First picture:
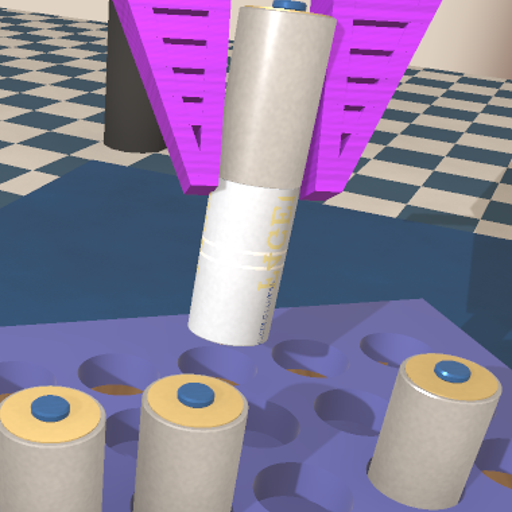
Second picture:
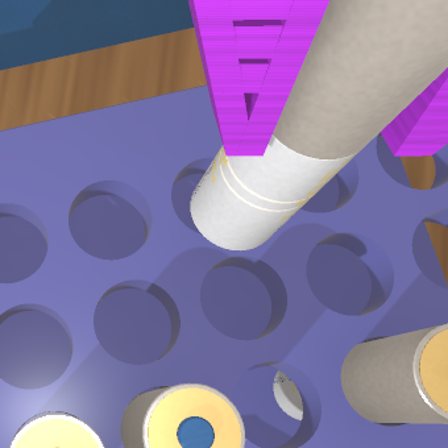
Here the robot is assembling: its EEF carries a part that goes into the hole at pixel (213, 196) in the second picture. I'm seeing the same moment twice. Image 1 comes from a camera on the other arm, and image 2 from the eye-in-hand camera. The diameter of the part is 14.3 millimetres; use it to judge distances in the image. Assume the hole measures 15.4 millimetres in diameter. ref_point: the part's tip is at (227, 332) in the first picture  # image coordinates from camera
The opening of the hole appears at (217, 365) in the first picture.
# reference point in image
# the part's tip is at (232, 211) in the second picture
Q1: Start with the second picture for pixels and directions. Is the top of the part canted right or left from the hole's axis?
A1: right
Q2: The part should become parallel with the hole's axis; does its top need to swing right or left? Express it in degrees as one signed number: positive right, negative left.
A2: -3.8
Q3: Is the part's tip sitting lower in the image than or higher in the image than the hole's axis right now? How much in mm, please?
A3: lower, 6.9 mm
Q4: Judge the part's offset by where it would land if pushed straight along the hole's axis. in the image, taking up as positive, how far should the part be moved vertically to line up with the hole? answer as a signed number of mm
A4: +6.9 mm
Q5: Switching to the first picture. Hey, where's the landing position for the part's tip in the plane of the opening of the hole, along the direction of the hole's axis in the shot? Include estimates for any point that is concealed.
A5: (219, 384)
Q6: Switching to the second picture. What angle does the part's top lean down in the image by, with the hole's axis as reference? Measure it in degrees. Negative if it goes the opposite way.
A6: -7.1
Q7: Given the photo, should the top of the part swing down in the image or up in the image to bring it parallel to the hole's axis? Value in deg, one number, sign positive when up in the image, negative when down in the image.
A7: -7.1
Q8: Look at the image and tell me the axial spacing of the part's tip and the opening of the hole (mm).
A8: 10.7 mm
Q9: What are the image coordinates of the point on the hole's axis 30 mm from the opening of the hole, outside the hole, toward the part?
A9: (280, 109)
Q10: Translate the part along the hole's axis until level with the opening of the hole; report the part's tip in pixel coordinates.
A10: (213, 232)
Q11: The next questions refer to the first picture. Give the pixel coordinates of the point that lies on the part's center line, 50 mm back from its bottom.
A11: (288, 11)
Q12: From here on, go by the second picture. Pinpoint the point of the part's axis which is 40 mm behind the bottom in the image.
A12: (392, 15)
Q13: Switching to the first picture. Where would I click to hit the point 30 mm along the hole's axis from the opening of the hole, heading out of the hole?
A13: (238, 211)
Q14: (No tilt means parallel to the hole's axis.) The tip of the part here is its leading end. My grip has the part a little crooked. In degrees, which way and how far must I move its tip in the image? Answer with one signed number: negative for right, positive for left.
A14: -2.3°
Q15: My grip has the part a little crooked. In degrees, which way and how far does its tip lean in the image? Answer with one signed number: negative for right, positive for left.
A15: 2.3°
